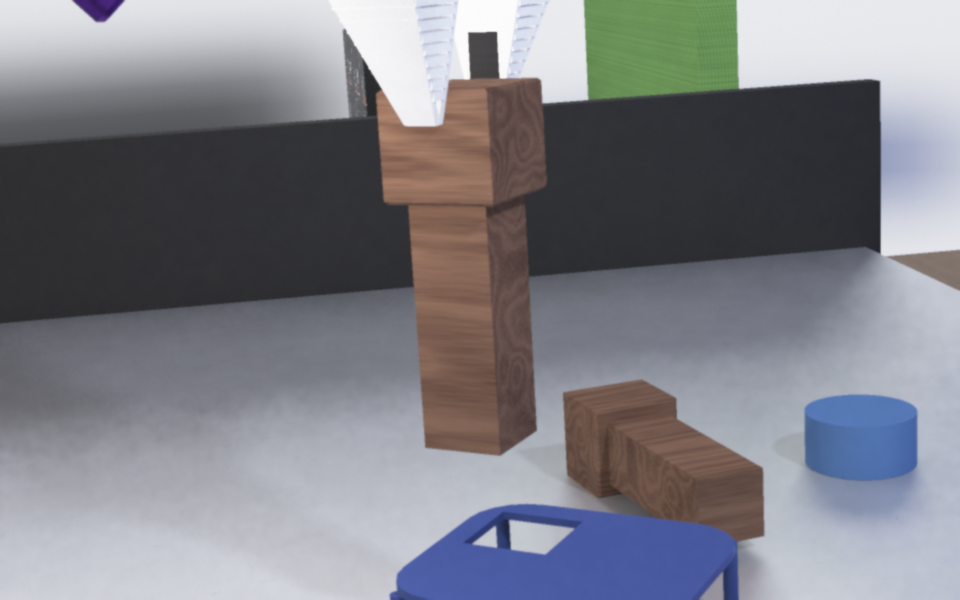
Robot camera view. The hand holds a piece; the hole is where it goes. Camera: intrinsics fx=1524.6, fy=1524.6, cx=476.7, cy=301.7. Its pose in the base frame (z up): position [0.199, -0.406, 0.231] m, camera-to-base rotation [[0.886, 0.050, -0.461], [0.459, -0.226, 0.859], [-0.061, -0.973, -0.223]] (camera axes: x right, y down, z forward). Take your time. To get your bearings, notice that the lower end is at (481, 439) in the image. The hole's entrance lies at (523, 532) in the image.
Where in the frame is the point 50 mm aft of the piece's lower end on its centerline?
(472, 293)
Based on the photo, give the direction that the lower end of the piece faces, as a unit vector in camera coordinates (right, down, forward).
[0.06, 0.97, 0.22]
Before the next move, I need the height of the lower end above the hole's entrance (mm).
31.5 mm
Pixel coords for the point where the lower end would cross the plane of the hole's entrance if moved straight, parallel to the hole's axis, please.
(487, 527)
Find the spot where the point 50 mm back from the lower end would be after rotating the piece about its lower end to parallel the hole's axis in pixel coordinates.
(472, 293)
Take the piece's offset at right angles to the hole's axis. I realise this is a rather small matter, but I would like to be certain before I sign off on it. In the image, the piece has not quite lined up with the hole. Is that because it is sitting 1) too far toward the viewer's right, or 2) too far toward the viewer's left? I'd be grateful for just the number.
2
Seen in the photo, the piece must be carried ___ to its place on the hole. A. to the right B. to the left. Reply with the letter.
A
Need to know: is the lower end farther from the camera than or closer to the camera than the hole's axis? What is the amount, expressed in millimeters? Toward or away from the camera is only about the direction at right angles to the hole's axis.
Farther, 5.8 mm
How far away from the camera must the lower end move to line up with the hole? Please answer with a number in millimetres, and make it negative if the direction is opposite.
-5.8
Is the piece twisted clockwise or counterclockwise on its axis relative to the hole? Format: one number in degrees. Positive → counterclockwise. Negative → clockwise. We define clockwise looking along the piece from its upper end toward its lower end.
0
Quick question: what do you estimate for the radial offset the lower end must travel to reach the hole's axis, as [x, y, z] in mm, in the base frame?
[13.4, 0.5, 0.0]
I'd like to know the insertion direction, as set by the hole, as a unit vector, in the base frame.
[0.00, 0.00, -1.00]
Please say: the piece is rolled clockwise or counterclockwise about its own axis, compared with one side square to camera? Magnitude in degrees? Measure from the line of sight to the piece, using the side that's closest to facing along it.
Clockwise, 28°
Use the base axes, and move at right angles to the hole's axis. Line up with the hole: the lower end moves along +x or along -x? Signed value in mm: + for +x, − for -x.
13.4
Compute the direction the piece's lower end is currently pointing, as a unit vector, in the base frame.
[0.00, -0.01, -1.00]
